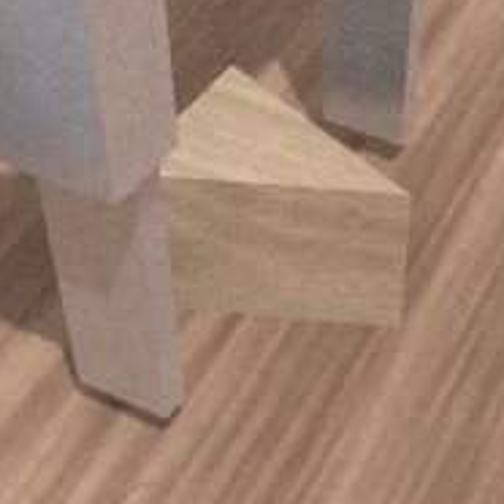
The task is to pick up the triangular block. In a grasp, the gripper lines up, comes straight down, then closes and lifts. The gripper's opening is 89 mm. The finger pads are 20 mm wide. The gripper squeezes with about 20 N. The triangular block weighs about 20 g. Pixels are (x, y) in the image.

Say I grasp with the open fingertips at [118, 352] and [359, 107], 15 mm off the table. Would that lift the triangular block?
Yes
